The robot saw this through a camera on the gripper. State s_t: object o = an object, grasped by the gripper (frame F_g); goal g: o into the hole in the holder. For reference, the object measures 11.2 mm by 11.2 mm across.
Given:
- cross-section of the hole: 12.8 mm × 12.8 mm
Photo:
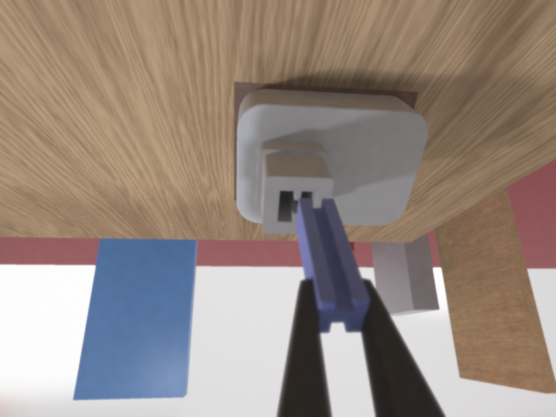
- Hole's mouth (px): [296, 207]
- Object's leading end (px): [314, 212]
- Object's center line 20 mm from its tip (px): [324, 252]
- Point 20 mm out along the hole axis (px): [304, 241]
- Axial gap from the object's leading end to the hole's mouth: 9 mm
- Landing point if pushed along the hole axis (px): [309, 197]

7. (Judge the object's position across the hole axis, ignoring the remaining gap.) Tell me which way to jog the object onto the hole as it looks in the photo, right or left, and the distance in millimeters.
Left, 5 millimeters

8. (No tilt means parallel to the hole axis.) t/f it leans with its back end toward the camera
false

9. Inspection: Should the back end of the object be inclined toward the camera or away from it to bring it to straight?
The back end should be inclined 2.1° toward the camera.

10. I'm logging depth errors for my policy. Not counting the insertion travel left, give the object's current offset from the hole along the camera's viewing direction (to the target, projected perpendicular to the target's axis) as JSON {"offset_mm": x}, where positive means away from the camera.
{"offset_mm": -3}

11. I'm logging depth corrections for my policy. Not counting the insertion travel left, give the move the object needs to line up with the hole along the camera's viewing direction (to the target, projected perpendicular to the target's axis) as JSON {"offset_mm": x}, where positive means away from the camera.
{"offset_mm": 3}

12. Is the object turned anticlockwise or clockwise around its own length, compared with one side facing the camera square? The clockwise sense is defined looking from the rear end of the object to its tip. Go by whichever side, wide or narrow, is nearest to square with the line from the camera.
Clockwise

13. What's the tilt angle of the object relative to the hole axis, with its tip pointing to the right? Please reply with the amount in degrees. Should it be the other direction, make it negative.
+0.6
